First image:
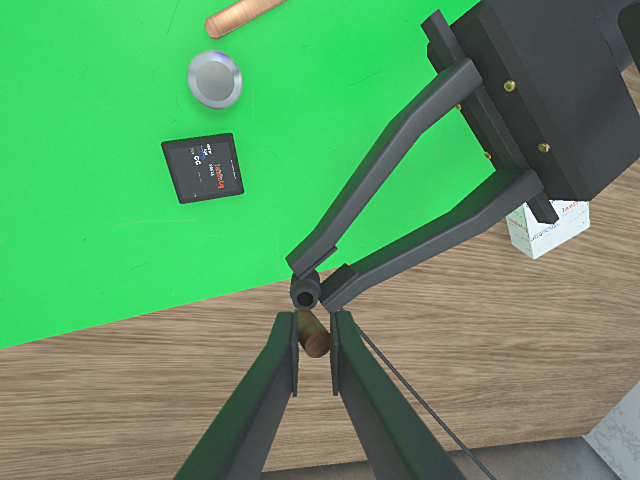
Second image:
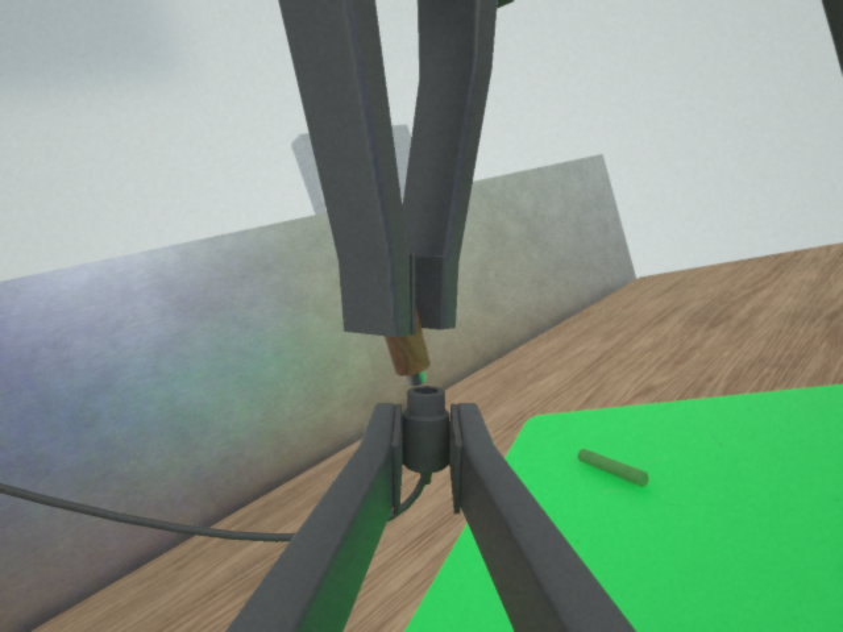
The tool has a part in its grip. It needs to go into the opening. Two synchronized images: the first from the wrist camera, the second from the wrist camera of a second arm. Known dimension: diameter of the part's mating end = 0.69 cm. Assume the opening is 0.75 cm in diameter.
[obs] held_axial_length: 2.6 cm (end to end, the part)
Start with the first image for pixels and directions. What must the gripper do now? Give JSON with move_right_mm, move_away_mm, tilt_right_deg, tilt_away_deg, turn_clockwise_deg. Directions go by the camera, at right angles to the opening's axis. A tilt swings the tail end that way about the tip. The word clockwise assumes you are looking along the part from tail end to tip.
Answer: {"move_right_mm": 3.4, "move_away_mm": -7.0, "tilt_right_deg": -22, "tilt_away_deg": 1, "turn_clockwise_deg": 0}
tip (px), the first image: (296, 314)
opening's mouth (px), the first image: (305, 299)
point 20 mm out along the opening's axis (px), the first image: (304, 322)
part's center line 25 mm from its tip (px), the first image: (318, 343)
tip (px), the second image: (416, 380)
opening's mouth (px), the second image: (426, 390)
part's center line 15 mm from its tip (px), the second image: (405, 340)
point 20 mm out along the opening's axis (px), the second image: (426, 326)
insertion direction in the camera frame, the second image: [0.00, 1.00, 0.09]
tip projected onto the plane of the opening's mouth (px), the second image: (416, 384)
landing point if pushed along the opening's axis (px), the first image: (297, 313)

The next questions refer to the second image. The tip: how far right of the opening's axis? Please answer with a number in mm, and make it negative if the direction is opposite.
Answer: -3

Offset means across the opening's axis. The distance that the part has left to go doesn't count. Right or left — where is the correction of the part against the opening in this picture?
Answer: Right

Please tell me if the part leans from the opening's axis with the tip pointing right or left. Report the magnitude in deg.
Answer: right, 13.4°

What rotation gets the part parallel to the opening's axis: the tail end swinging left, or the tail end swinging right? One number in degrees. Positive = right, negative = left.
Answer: 13.4
